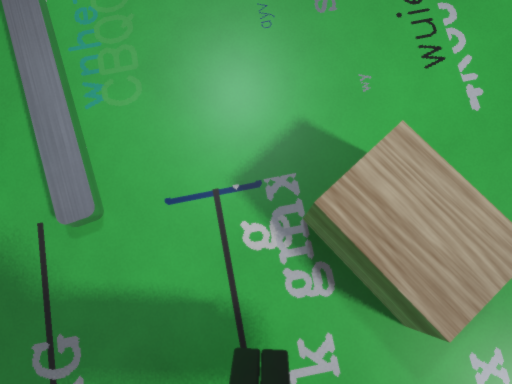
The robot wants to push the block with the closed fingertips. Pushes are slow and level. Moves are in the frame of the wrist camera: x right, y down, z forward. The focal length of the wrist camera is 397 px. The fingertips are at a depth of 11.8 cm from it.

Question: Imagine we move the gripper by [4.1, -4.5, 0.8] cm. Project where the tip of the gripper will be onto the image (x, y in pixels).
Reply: [389, 225]

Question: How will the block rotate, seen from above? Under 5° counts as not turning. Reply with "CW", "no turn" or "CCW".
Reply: CW

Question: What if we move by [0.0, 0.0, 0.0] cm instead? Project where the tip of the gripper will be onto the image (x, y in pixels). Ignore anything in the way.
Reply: [261, 378]

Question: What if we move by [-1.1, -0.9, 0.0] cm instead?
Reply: [223, 346]
